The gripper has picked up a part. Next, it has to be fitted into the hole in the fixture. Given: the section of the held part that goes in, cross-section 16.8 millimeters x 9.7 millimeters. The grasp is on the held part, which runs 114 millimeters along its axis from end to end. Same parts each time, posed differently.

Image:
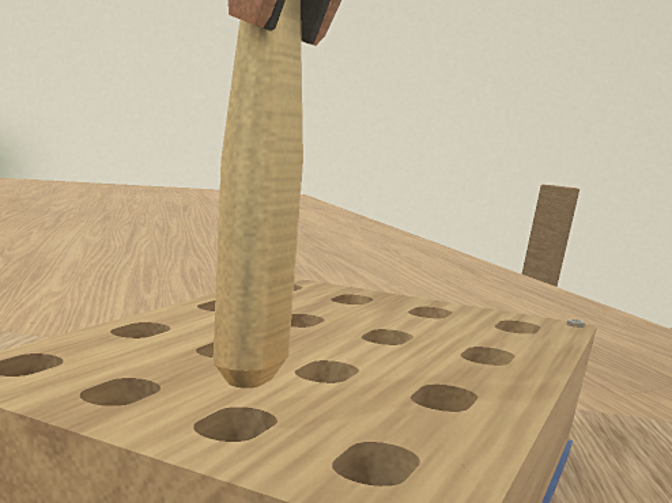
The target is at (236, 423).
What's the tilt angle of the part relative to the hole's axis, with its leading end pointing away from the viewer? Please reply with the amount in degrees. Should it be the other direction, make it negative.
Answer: -0.4

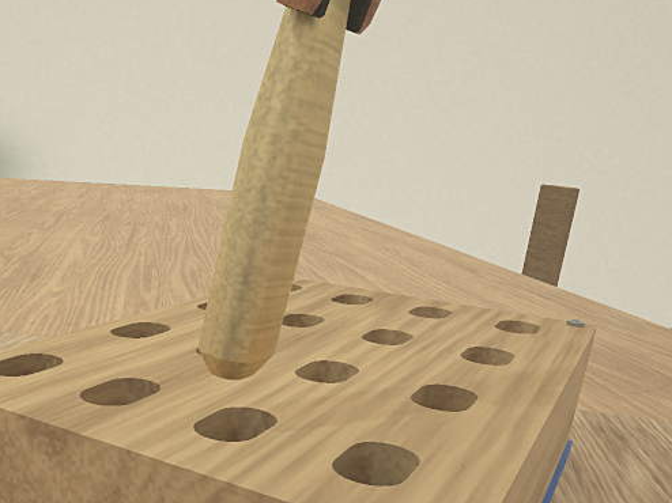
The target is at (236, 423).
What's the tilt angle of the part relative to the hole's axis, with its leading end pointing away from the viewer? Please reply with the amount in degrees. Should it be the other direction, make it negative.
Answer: -0.9

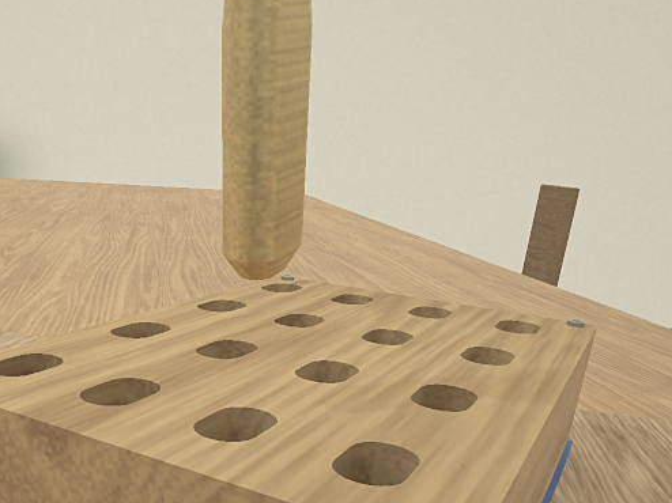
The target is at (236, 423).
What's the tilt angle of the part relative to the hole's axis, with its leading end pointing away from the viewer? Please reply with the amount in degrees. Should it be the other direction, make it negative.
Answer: 9.9

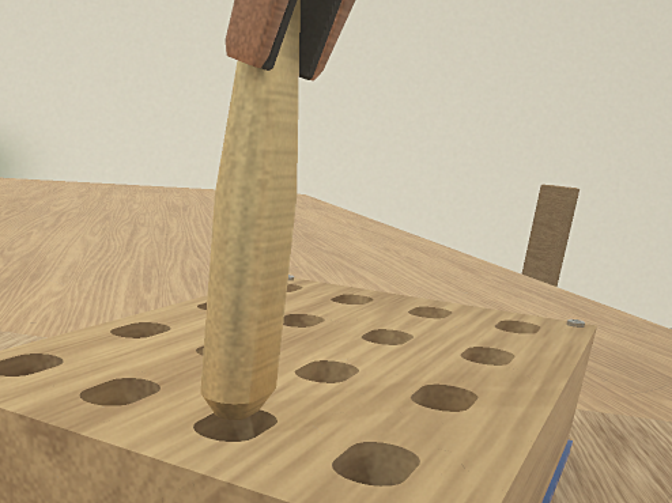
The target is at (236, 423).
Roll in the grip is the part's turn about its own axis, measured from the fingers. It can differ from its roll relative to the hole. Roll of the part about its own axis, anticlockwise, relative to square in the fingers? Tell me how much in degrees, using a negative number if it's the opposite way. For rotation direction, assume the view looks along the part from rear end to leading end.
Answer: 0.0
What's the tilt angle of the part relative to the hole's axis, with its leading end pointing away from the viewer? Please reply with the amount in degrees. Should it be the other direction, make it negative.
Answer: 0.0

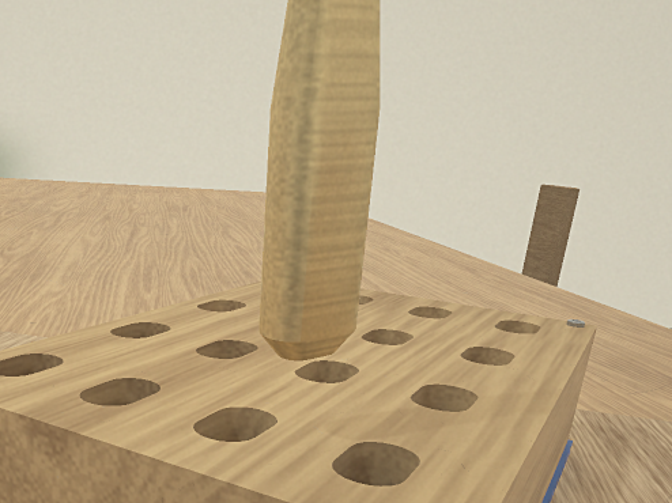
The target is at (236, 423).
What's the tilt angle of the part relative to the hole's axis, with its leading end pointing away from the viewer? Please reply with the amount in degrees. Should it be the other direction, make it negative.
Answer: 4.6

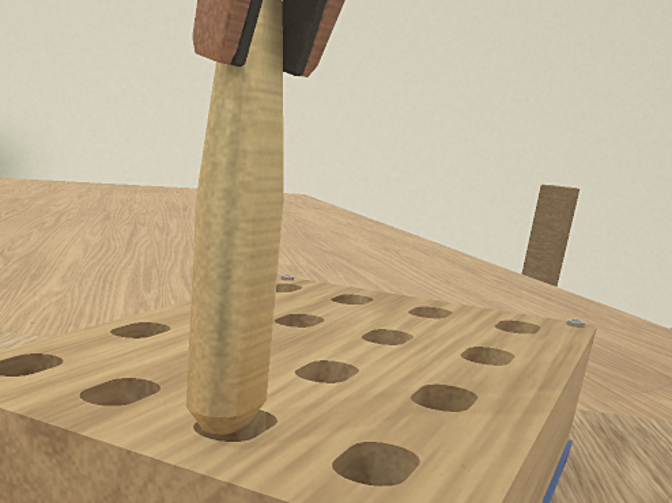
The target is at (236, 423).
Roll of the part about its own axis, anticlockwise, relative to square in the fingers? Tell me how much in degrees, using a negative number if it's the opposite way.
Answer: 9.0
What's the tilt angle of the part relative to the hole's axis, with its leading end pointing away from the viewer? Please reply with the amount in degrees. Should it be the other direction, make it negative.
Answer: -0.9

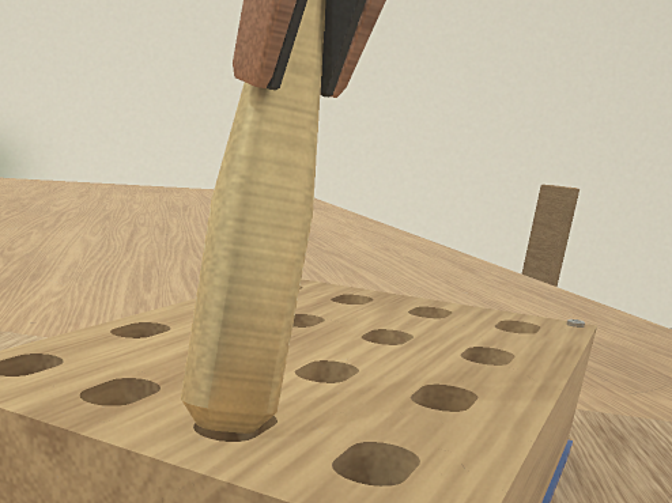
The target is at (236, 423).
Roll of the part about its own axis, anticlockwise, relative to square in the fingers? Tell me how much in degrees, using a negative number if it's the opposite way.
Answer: -31.4
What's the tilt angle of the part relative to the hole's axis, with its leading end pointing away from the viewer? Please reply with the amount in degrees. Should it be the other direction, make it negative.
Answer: -8.9

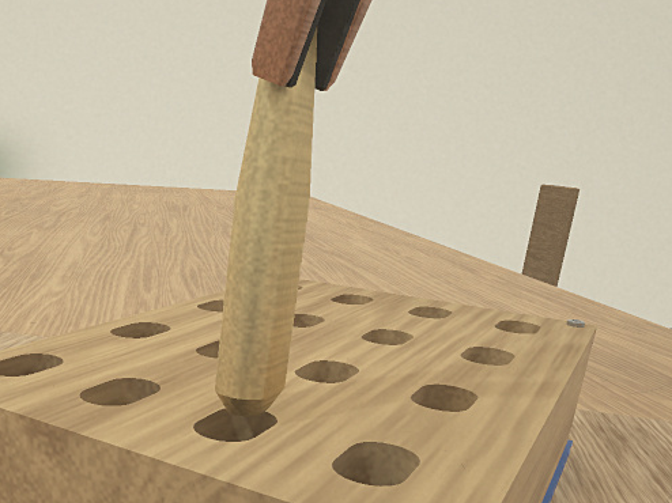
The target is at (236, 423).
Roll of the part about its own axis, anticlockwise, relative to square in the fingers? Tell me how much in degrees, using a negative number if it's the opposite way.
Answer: 0.0
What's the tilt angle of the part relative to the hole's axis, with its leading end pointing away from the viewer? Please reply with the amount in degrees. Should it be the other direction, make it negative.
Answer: -3.1
